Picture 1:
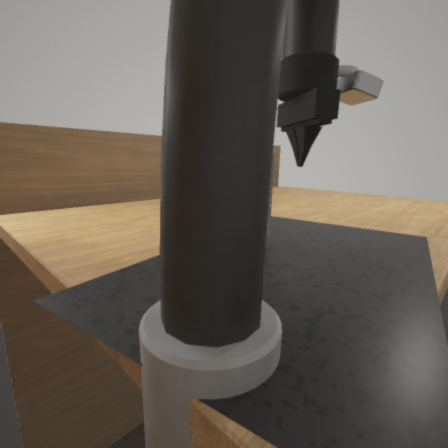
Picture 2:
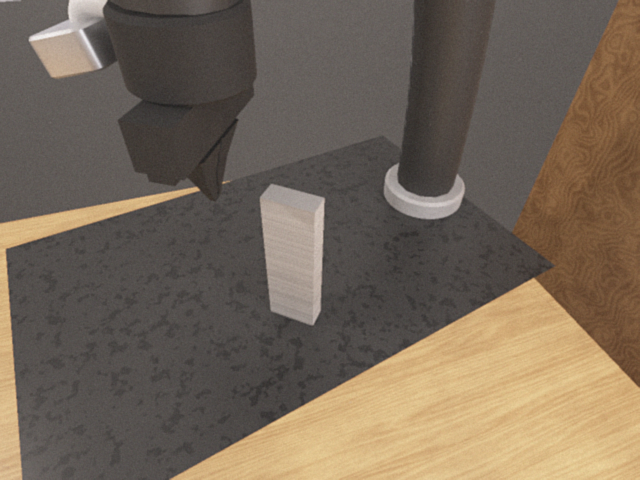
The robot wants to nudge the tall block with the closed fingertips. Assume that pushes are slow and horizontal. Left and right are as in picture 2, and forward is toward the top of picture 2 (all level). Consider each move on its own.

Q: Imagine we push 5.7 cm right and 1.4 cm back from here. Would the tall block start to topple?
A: Yes.

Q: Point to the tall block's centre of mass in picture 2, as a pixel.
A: (294, 261)

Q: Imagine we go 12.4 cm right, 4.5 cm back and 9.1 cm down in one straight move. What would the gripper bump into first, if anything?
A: The tall block
